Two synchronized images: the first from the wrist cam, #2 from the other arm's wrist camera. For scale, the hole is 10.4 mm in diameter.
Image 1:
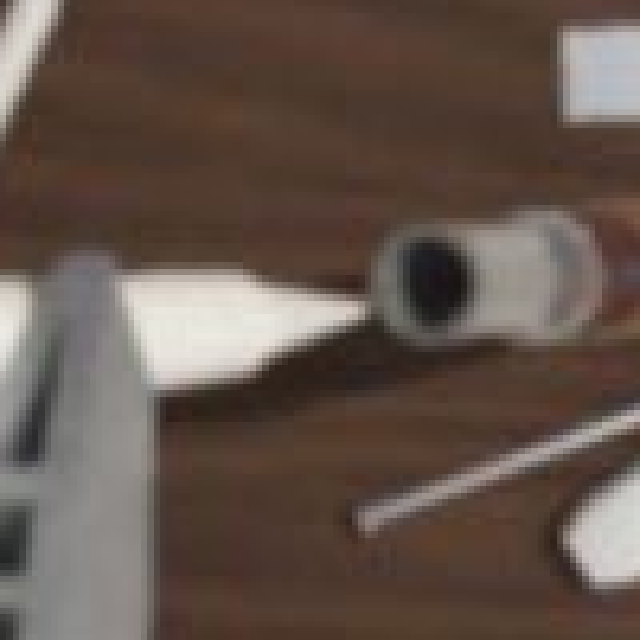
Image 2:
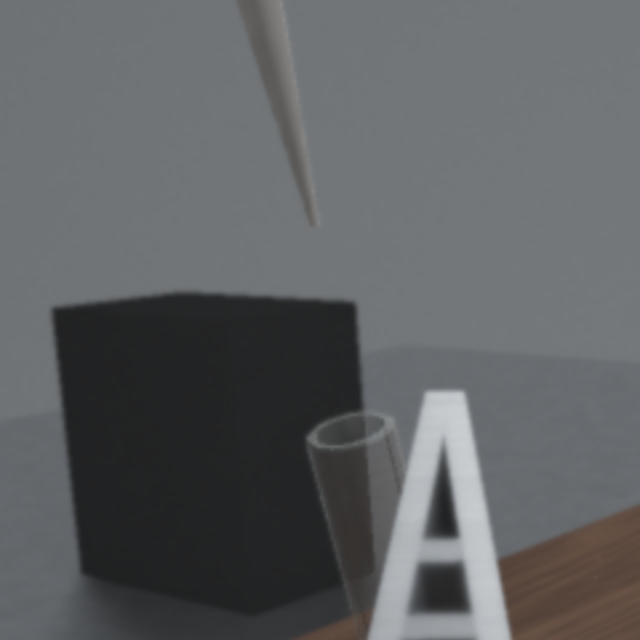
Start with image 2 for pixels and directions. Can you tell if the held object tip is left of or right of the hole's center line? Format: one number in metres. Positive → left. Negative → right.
-0.002
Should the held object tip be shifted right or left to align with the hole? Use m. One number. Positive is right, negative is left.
-0.002
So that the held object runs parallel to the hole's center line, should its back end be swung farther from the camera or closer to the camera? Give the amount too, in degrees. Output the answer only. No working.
0°
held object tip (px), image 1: (361, 309)
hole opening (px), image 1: (426, 284)
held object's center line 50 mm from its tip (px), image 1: (179, 329)
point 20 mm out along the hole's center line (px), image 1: (379, 287)
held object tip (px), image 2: (315, 225)
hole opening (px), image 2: (349, 429)
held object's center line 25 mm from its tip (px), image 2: (270, 47)
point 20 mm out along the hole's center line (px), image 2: (318, 305)
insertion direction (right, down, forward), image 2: [0.13, 0.90, 0.41]
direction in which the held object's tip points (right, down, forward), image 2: [0.13, 0.90, 0.41]
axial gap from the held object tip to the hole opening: 0.032 m
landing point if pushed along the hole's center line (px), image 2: (365, 427)
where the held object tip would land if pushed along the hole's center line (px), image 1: (437, 301)
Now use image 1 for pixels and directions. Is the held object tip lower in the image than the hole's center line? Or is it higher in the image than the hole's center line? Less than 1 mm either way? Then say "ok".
lower
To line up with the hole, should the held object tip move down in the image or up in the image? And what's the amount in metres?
up, 0.002 m
